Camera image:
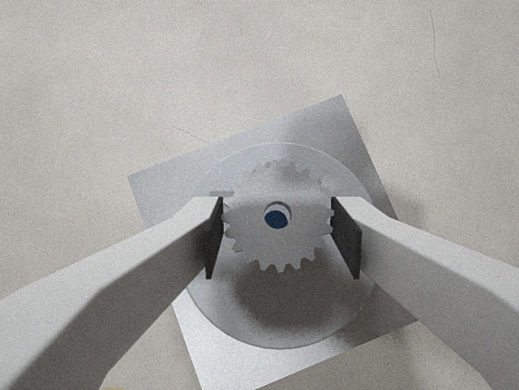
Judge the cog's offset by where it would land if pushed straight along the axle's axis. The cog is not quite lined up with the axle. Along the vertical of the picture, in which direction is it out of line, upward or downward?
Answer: Upward
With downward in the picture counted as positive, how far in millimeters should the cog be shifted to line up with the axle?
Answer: +1.4 mm
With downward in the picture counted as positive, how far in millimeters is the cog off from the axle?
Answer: -1.4 mm
